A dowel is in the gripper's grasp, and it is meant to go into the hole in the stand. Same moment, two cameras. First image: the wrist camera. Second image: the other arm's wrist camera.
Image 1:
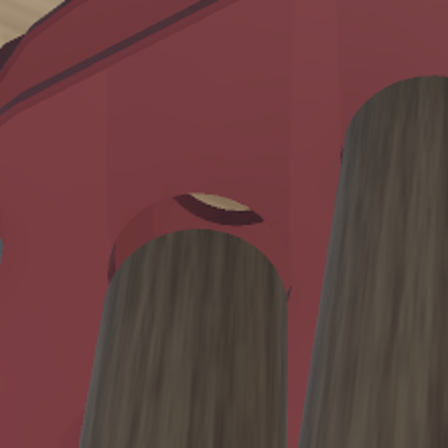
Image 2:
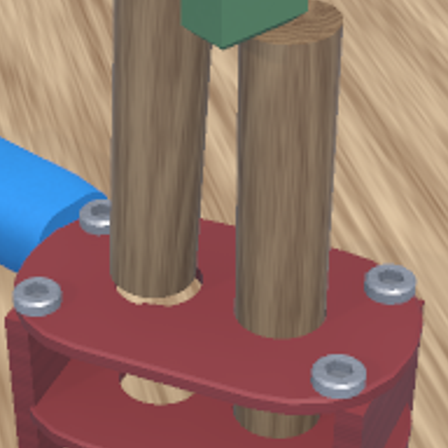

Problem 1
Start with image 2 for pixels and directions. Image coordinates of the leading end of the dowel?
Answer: x=152, y=268
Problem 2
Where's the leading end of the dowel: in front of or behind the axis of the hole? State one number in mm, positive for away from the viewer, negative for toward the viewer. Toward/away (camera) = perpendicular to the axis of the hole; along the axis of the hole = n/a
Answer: -1
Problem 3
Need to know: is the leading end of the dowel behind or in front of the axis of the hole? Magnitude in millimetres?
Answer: In front, 1 mm
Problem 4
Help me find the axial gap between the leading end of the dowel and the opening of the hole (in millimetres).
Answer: 2 mm
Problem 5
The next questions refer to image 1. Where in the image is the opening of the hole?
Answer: x=199, y=277
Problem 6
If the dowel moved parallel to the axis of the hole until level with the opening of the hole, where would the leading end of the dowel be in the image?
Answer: x=201, y=291
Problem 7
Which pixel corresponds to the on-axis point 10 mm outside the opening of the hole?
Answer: x=169, y=385
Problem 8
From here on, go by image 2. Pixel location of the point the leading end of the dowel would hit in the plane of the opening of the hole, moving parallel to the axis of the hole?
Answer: x=153, y=282
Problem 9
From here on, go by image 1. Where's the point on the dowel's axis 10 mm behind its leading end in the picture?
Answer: x=186, y=426
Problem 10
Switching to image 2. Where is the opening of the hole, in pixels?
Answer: x=158, y=279
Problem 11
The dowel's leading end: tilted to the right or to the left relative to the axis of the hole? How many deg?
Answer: Left, 3°
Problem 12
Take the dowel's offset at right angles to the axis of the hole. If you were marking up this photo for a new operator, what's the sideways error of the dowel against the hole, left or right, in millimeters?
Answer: Left, 1 mm
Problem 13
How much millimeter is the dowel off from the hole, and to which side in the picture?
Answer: 1 mm to the left
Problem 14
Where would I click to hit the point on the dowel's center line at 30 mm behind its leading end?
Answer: x=162, y=45
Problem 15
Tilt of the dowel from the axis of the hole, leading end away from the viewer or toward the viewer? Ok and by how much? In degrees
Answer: Away, 5°
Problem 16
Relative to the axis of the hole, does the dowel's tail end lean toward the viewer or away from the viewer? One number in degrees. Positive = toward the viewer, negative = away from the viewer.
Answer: +5
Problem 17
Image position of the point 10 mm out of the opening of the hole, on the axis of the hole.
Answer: x=156, y=207
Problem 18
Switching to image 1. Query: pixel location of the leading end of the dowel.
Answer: x=195, y=311
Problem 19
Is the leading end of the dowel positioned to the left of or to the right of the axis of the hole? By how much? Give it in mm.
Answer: 0 mm
